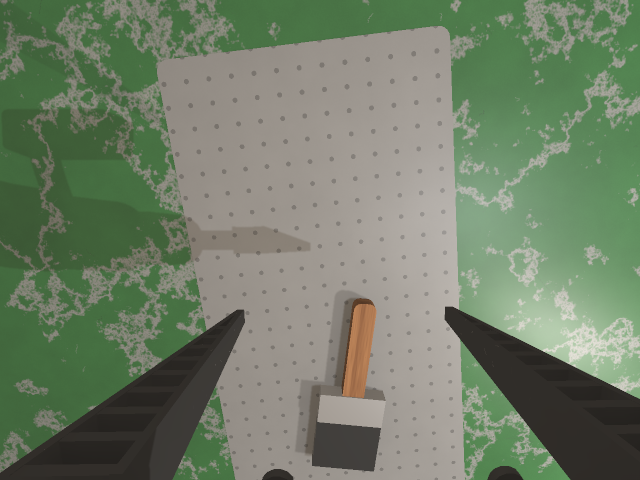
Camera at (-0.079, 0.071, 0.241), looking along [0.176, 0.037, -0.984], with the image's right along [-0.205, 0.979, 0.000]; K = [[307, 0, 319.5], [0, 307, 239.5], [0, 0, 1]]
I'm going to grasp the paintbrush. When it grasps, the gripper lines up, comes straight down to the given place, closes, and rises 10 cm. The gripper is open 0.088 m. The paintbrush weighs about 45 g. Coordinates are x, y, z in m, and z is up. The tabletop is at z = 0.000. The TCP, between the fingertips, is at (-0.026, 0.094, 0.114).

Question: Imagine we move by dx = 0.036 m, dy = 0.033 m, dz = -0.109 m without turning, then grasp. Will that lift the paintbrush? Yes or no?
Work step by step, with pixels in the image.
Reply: Open fingertips: (309, 307) and (418, 305)
Their height above the table: 0.005 m
Way in: clear.
The fingers overlap it by 0.007 m from their tips.
Width at the pads: 0.017 m
Once gripped, the pads press on it head-on.
Weight: about 45 g
Center of mass: (351, 402), 0.087 m horizontally from the middle of where it's gripped
The pads can hold that.
Answer: Yes
